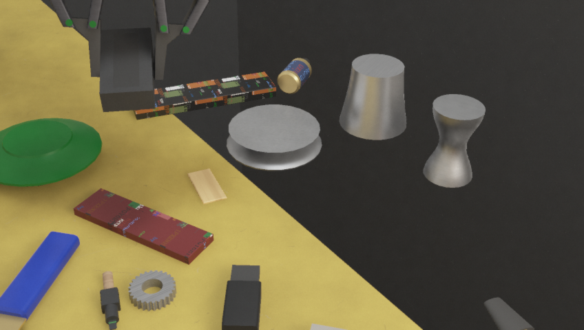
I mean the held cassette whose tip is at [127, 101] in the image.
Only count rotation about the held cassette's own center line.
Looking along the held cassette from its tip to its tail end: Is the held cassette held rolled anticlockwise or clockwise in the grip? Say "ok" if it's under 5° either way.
Anticlockwise

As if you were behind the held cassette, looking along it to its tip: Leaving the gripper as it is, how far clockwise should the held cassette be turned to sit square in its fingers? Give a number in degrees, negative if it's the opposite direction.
-8

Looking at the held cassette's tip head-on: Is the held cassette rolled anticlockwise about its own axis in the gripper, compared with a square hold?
Yes
